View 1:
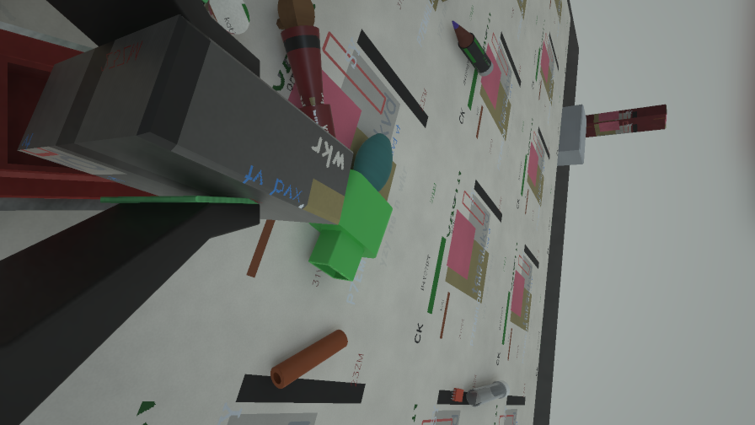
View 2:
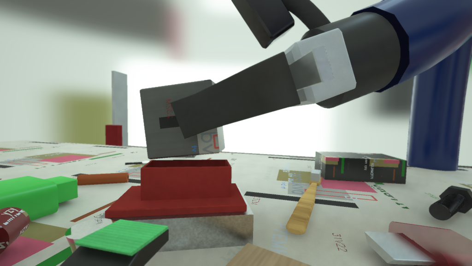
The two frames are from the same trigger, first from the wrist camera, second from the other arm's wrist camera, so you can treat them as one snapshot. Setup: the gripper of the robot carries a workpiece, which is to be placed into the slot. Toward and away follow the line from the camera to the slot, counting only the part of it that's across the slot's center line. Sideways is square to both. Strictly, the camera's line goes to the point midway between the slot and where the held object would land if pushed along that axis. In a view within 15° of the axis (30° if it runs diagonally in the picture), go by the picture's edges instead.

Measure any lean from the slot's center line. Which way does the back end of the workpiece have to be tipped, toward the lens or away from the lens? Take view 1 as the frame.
Toward the lens

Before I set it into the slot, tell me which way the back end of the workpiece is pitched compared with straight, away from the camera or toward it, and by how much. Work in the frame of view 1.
Away from the camera by 6°

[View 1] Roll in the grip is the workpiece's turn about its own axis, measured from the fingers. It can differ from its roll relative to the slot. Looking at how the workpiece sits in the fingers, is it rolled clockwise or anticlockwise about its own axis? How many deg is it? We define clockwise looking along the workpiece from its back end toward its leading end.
Clockwise, 16 deg

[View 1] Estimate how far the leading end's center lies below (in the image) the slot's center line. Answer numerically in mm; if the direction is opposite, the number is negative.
+6

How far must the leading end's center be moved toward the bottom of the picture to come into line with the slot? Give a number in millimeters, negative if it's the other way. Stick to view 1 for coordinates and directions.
-6

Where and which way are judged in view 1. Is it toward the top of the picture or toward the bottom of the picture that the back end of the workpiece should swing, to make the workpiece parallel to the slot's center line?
Up

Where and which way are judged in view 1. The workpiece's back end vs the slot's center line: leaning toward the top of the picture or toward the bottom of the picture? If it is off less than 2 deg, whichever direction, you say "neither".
Down

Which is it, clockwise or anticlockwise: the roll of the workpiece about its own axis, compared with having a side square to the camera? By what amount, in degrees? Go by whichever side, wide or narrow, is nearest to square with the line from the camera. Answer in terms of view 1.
Clockwise, 28 deg

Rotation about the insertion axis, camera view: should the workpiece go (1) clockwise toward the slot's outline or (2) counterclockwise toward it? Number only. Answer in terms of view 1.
2

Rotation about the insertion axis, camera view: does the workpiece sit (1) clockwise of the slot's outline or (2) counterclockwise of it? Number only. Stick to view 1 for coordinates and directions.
1
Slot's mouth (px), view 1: (141, 132)
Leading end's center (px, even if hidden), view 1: (151, 155)
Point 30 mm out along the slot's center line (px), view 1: (195, 115)
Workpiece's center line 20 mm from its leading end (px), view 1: (198, 151)
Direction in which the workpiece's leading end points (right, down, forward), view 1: [-0.86, -0.04, 0.51]
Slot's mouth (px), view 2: (188, 163)
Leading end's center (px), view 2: (188, 154)
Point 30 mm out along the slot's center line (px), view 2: (189, 117)
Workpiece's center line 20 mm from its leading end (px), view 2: (185, 125)
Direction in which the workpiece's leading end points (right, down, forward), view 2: [0.11, 0.99, 0.04]
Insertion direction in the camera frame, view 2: [-0.02, 1.00, 0.06]
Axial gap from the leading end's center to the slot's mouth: 5 mm
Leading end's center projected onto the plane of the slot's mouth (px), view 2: (188, 161)
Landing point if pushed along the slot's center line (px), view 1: (144, 156)
